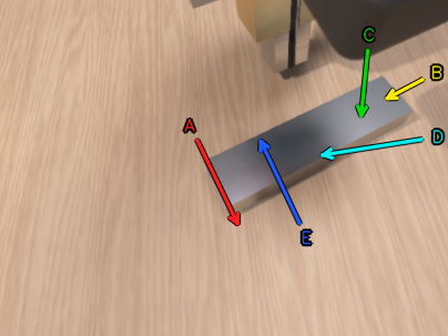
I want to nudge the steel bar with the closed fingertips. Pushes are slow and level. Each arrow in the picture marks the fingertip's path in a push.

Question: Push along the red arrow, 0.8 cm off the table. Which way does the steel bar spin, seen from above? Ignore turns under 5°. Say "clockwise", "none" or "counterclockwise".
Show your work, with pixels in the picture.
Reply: The push goes from (197, 140) to (237, 223).
In the picture, it goes mostly down.
The center of mass is at (311, 141).
The push's line passes left of the center of mass.
Pushing down, left of the center of mass, turns it counterclockwise.
Answer: counterclockwise
